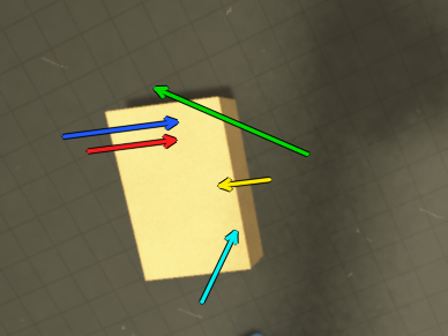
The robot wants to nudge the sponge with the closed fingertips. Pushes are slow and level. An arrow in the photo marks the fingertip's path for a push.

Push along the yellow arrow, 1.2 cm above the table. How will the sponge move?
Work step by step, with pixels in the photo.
The push goes from [269, 179] to [220, 185].
In the photo, it goes mostly left.
The center of mass is at [190, 189].
The push's line passes through the center of mass.
Pushing left, through the center of mass, slides it with almost no turn.
Answer: It slides along with almost no turn.
